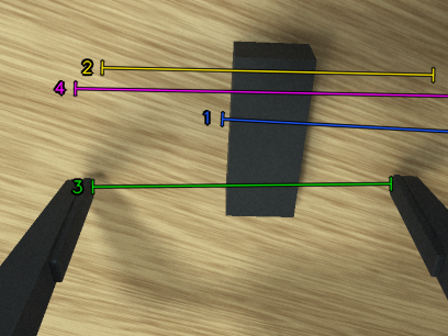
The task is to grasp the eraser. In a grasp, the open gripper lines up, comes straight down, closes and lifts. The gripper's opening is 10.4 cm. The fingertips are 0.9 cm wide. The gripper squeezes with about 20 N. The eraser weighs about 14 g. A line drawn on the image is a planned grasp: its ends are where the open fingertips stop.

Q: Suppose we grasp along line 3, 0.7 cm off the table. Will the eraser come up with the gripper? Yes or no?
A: Yes
